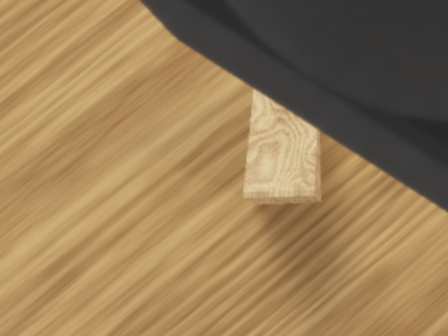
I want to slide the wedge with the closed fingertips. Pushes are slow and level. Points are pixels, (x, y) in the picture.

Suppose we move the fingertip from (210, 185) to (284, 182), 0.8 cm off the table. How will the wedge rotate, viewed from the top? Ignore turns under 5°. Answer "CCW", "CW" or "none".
CCW
